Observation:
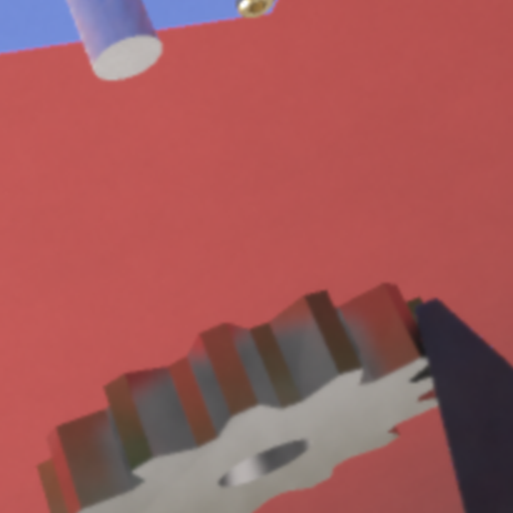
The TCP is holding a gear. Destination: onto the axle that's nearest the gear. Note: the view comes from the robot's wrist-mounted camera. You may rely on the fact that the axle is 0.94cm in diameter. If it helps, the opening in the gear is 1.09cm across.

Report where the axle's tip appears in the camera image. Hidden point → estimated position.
(128, 58)
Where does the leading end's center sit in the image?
(235, 389)
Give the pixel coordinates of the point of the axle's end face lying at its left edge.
(94, 72)
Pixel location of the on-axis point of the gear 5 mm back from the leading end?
(253, 433)
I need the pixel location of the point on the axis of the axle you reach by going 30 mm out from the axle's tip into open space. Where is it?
(213, 264)
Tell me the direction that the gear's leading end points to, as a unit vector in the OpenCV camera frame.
[-0.36, -0.75, 0.56]
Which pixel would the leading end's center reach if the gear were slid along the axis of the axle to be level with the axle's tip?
(108, 70)
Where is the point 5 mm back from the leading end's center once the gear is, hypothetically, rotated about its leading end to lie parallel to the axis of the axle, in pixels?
(253, 433)
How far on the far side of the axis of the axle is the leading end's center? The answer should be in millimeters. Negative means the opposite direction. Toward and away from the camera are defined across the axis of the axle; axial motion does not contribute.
0.9
